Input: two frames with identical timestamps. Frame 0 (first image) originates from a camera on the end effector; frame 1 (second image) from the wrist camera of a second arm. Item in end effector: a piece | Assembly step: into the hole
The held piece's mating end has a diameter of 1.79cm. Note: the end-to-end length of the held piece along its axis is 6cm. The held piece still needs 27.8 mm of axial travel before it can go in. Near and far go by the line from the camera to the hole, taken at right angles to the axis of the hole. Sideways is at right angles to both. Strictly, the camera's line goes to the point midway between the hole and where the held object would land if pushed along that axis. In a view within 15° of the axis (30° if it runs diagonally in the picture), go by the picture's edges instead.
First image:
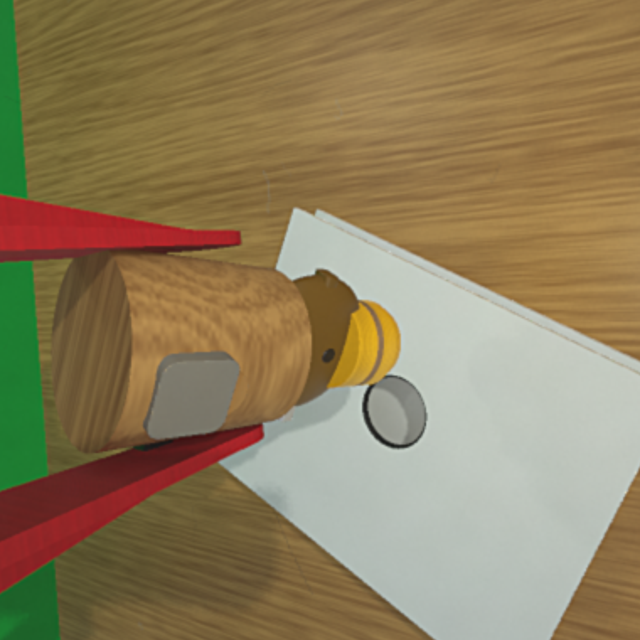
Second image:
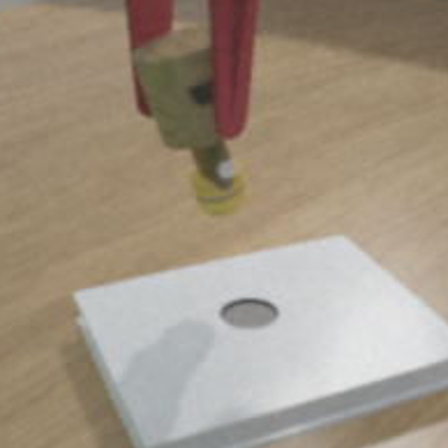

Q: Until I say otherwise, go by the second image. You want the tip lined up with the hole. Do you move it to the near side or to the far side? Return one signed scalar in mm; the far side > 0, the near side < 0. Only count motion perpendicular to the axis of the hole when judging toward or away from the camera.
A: -25.1

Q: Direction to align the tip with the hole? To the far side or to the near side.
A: near side

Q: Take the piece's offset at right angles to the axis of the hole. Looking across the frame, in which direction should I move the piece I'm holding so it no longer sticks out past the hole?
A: To the right.

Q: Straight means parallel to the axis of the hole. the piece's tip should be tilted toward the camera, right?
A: yes

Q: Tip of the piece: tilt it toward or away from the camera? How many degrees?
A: Toward, 5°

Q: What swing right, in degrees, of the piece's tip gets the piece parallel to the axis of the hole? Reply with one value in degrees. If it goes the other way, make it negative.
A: -13
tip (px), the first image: (376, 342)
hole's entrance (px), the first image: (393, 412)
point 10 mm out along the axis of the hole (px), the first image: (373, 421)
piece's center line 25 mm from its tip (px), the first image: (282, 343)
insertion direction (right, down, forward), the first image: [0.54, -0.06, 0.84]
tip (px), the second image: (224, 206)
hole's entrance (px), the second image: (249, 313)
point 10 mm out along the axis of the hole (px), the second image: (249, 287)
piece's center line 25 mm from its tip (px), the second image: (206, 141)
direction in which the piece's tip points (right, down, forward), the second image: [0.16, 0.74, 0.65]
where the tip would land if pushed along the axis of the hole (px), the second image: (226, 276)
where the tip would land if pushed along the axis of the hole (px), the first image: (434, 327)
